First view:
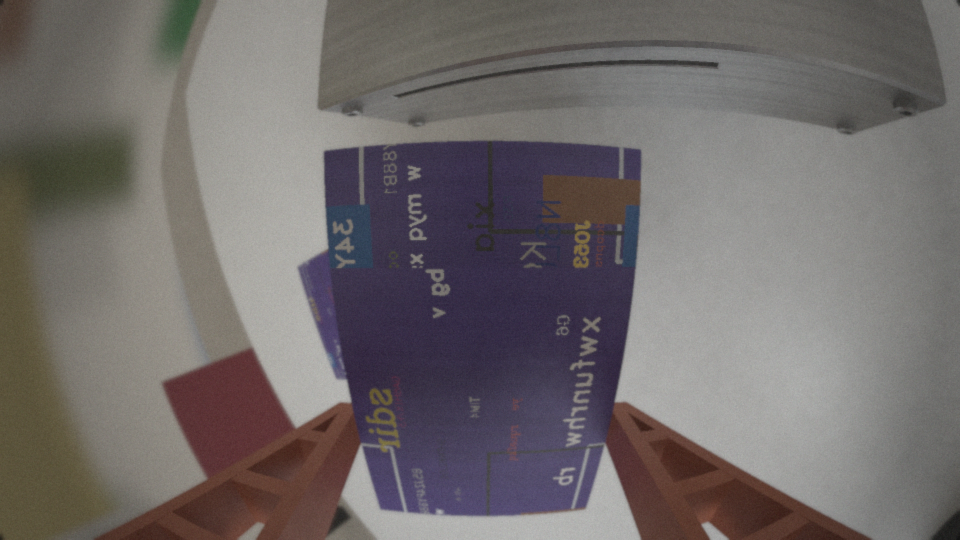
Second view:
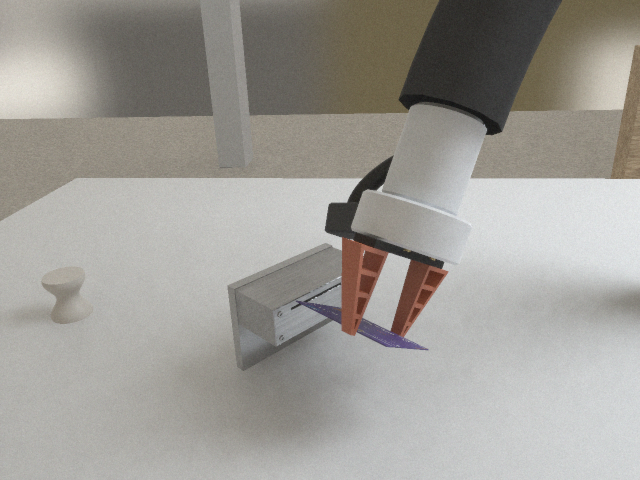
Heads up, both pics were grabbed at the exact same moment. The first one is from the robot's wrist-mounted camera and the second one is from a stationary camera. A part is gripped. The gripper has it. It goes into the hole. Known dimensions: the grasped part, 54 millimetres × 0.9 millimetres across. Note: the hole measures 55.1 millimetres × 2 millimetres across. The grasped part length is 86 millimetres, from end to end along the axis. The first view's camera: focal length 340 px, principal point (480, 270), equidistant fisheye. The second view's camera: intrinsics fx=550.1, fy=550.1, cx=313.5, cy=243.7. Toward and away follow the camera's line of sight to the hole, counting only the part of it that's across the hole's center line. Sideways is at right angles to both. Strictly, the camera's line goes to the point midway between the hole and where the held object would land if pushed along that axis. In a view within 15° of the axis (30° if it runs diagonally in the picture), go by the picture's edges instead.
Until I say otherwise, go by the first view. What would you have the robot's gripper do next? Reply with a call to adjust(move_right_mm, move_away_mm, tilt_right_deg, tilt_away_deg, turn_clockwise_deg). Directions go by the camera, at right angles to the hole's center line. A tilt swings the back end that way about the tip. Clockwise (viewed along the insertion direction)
adjust(7.4, -3.9, 0, 0, -30)

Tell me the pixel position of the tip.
(482, 140)

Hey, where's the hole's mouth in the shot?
(529, 70)

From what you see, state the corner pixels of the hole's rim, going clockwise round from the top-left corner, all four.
(391, 96), (717, 63), (715, 68), (399, 98)

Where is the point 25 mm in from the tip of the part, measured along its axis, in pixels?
(482, 292)

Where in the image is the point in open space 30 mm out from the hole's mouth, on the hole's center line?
(529, 265)

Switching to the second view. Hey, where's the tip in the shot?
(319, 304)

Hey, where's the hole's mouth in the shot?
(317, 295)

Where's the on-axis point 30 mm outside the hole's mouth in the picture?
(344, 308)

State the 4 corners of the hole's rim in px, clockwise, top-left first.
(291, 307), (340, 282), (340, 284), (291, 309)

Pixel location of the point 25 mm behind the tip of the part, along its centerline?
(342, 316)

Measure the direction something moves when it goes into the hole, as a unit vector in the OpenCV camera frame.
[-0.69, -0.27, 0.67]

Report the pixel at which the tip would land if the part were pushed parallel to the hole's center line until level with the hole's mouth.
(309, 299)

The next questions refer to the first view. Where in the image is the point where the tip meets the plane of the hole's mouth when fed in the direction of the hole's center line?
(482, 78)
